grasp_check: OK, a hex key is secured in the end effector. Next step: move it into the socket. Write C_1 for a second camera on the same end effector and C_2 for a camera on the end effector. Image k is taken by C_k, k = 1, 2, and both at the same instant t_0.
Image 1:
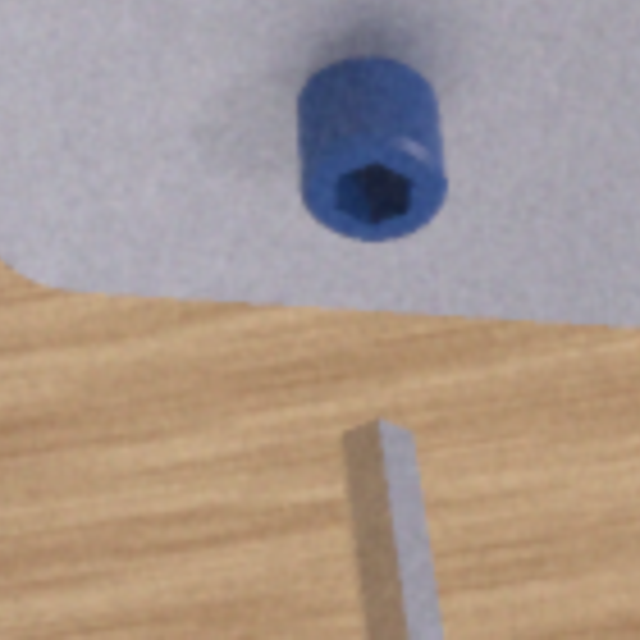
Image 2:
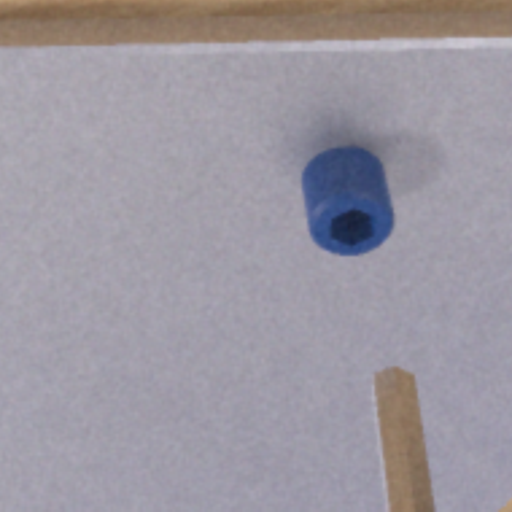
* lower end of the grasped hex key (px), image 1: (376, 442)
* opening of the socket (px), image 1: (373, 194)
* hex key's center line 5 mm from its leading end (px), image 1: (390, 547)
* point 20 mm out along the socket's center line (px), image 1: (403, 578)
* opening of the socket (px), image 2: (352, 227)
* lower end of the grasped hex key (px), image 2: (392, 380)
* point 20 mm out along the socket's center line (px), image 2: (397, 453)
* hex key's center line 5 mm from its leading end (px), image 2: (401, 441)
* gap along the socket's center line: 13.9 mm
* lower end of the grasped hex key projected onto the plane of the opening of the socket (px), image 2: (362, 230)
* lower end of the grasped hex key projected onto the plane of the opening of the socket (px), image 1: (358, 188)

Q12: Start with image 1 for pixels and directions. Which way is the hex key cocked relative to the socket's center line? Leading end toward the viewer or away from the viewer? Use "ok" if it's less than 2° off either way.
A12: ok

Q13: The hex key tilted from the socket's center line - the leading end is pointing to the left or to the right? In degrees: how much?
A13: 3.2° left

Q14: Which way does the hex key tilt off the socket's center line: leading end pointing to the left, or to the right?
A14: left

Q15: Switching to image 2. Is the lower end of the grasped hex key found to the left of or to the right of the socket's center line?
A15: right

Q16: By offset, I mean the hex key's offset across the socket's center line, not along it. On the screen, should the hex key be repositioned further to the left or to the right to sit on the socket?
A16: It should be repositioned further to the left.
